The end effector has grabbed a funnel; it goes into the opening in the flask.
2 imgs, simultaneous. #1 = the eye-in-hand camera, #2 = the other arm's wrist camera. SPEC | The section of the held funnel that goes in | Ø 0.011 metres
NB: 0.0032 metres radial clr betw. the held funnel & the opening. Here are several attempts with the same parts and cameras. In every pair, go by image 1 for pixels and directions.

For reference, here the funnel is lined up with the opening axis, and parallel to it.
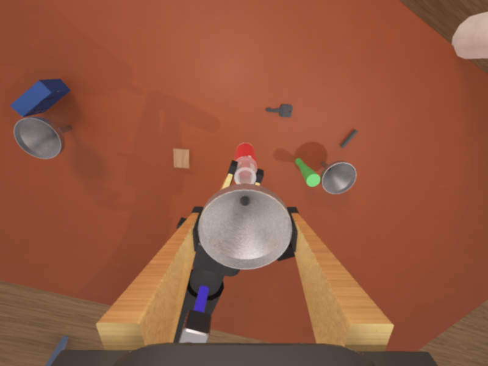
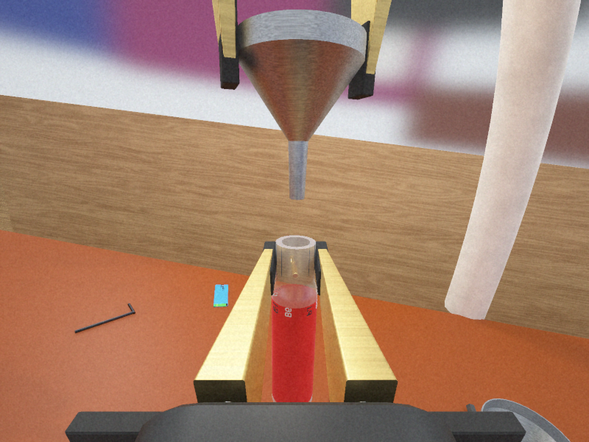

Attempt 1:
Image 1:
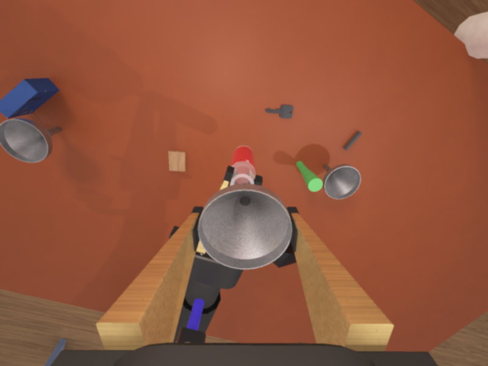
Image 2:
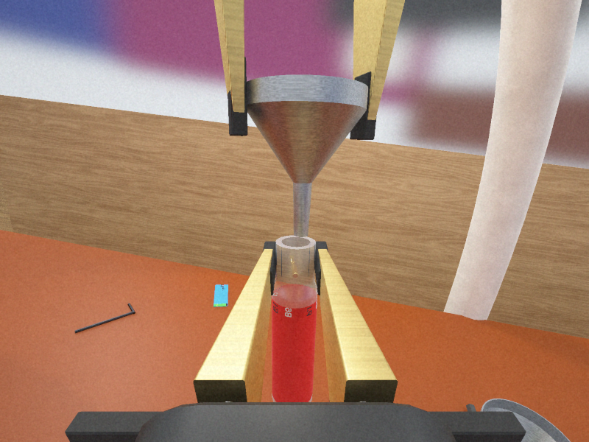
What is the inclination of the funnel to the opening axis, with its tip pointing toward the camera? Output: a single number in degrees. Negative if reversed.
0
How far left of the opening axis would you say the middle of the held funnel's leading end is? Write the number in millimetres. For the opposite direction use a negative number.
-3.0
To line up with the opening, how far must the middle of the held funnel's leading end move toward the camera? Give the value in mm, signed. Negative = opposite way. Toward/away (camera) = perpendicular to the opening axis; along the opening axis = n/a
0.2
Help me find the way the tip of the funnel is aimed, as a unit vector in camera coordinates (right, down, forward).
[0.00, -0.38, 0.92]

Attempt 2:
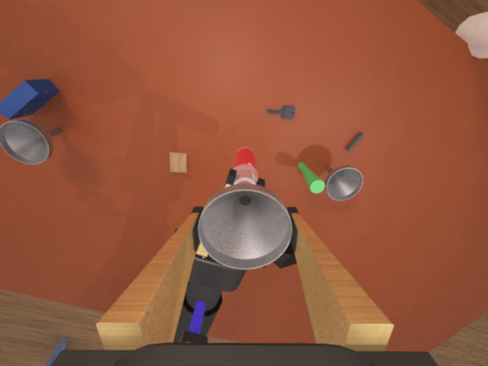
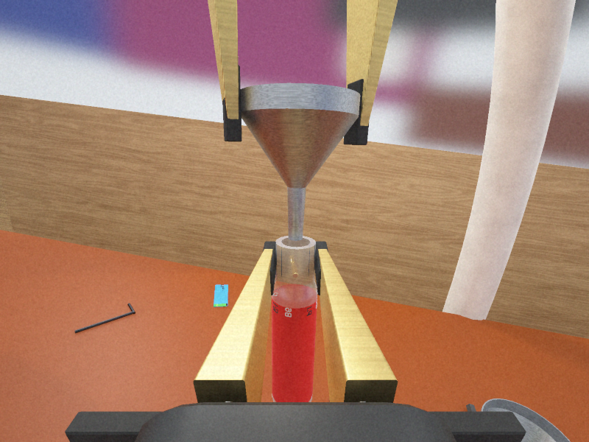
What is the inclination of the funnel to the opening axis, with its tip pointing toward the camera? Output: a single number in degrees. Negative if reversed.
0
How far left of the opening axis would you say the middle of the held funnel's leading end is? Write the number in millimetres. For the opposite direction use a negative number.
-0.4
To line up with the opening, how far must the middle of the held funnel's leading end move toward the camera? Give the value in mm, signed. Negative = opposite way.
-2.4
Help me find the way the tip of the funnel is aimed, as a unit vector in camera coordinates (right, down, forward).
[0.00, -0.38, 0.92]

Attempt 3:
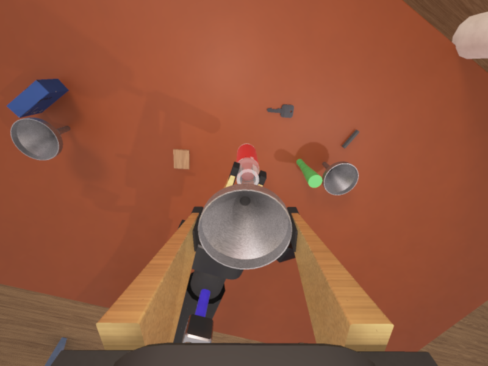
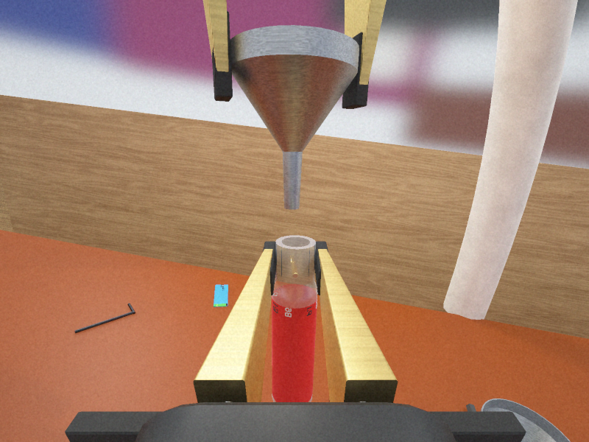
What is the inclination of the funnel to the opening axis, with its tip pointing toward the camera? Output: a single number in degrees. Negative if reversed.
0
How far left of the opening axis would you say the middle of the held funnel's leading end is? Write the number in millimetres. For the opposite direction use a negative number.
2.9
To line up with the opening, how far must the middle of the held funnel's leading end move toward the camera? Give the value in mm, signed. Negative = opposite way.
-0.3
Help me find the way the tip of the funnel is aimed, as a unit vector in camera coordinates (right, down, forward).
[0.00, -0.38, 0.92]

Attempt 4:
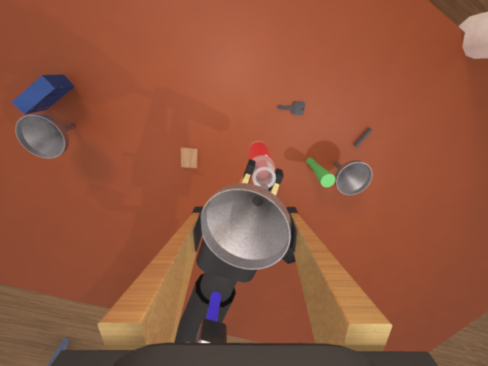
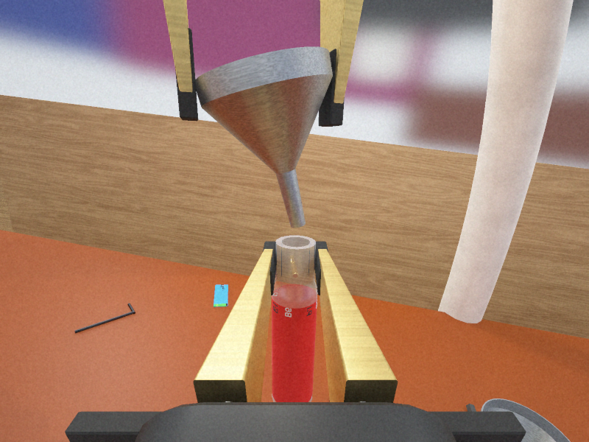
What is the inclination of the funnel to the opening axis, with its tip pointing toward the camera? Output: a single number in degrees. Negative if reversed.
-3
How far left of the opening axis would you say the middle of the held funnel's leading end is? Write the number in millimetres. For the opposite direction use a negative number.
2.0
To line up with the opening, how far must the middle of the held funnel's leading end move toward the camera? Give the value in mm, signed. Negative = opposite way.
5.3
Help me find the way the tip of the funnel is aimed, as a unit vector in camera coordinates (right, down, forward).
[0.25, -0.37, 0.89]
